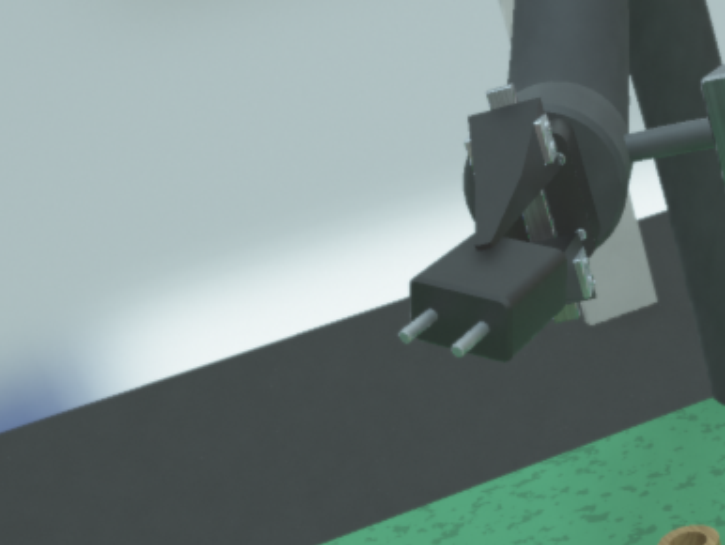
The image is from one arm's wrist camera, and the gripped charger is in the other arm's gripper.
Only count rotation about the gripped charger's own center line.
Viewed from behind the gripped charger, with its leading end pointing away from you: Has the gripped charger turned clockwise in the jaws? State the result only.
no
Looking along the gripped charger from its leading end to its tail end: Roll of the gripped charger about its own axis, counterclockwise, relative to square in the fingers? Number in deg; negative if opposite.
-19
